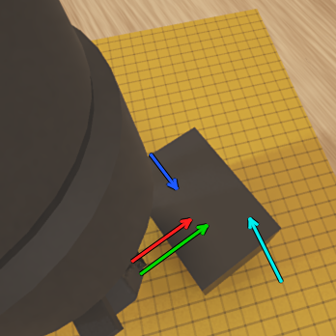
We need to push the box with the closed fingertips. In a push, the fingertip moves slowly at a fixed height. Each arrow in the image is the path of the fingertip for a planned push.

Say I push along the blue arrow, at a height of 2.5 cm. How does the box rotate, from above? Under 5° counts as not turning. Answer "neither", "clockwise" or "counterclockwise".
neither
